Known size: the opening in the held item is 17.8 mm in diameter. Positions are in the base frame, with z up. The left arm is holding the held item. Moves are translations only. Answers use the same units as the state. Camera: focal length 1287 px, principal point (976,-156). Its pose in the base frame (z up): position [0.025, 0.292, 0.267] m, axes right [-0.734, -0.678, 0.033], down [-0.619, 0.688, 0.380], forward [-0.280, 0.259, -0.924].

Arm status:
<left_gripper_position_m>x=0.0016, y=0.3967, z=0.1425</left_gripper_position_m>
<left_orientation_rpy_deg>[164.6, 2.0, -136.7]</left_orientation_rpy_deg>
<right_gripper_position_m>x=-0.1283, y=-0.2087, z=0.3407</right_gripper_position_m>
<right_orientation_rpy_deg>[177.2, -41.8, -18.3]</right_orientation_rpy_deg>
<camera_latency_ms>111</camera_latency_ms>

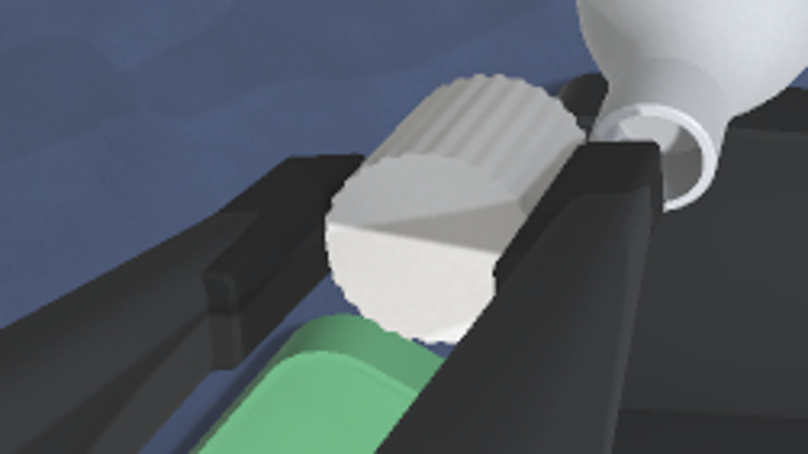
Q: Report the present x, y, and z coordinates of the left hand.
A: x=0.0016, y=0.3967, z=0.1425
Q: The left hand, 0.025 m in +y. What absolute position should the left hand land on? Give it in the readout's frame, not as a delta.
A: x=0.0016, y=0.4217, z=0.1425
